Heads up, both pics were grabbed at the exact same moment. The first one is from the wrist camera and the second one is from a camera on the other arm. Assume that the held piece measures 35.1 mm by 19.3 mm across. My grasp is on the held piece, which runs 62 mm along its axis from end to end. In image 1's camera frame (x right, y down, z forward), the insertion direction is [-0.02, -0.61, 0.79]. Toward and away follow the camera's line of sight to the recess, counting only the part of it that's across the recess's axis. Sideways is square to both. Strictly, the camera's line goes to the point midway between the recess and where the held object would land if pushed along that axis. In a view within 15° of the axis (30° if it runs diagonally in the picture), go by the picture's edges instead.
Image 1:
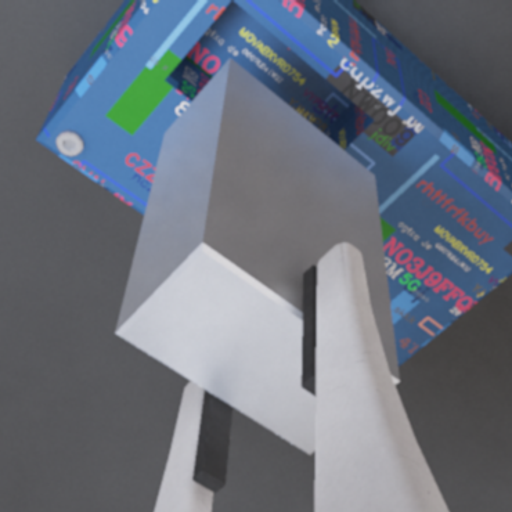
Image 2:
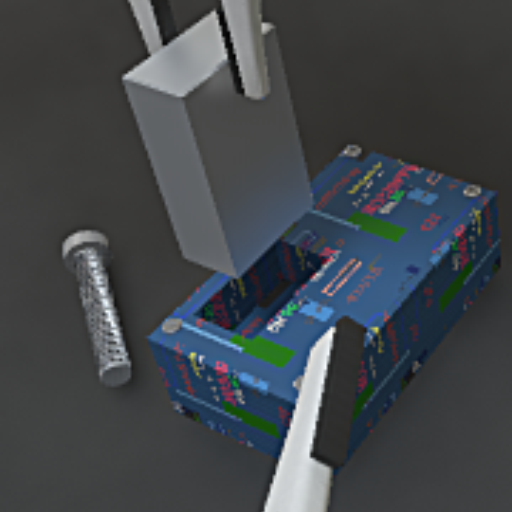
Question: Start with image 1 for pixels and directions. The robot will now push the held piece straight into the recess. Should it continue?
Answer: Yes. It's lined up and straight, so guide it straight in.
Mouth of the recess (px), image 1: x=271, y=100
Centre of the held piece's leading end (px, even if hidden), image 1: x=271, y=153
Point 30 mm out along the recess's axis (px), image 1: x=265, y=171
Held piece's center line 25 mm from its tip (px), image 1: x=268, y=222
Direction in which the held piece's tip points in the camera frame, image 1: [-0.02, -0.61, 0.79]
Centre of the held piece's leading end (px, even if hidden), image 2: x=251, y=231
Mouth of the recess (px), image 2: x=263, y=286
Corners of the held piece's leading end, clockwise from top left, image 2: x=187, y=258, x=263, y=189, x=311, y=206, x=237, y=278
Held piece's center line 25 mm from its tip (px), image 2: x=232, y=163
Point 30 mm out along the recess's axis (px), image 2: x=242, y=211
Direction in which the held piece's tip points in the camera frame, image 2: [0.03, 0.74, 0.67]
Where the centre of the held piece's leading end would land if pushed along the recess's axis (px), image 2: x=265, y=284
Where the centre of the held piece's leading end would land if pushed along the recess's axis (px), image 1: x=274, y=103
